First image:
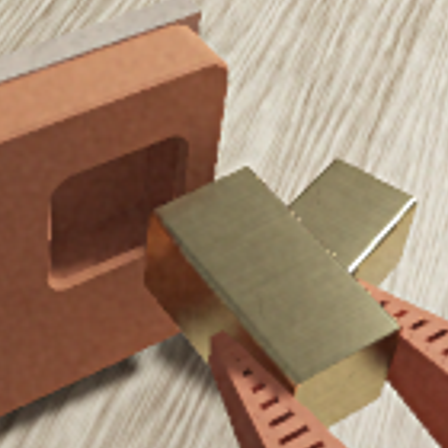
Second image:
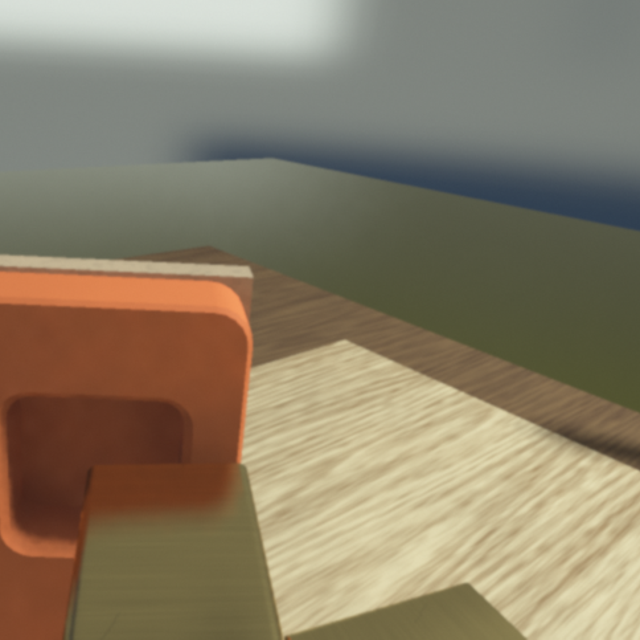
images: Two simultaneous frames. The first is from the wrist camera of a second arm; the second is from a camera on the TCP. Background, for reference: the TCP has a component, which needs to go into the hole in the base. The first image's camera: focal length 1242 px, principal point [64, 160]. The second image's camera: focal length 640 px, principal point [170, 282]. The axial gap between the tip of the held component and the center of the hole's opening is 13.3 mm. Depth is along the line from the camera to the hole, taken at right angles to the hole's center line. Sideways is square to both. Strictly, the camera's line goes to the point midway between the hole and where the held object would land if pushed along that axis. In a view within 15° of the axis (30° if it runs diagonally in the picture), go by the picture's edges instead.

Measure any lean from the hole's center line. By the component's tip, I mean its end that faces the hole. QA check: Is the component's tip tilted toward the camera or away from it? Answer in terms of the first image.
The tip is tilted 3° toward the camera.
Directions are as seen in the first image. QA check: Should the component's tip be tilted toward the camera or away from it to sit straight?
The tip should be tilted 3° away from the camera.
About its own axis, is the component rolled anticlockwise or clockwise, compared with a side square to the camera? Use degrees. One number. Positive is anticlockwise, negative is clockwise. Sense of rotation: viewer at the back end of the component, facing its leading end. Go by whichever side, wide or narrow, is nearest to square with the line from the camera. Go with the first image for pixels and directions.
-29
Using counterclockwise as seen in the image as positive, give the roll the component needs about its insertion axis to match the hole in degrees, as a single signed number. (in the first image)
-3
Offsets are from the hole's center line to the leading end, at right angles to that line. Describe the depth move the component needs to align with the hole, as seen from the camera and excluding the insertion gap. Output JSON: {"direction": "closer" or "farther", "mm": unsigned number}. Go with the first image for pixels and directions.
{"direction": "closer", "mm": 10.1}
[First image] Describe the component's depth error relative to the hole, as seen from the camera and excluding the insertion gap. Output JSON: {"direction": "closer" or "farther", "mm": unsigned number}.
{"direction": "farther", "mm": 10.1}
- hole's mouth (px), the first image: [117, 214]
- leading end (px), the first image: [195, 226]
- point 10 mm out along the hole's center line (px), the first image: [137, 237]
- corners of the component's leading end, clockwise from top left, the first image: [148, 211], [250, 163], [238, 240], [143, 287]
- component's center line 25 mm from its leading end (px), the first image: [250, 289]
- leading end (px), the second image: [167, 527]
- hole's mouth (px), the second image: [93, 480]
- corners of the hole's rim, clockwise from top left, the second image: [3, 399], [185, 406], [176, 554], [8, 548]
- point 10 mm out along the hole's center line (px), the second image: [88, 508]
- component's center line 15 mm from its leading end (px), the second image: [169, 583]
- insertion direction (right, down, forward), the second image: [-0.01, -0.32, 0.95]
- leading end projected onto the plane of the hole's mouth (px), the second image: [167, 488]
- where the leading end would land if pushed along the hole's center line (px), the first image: [169, 197]
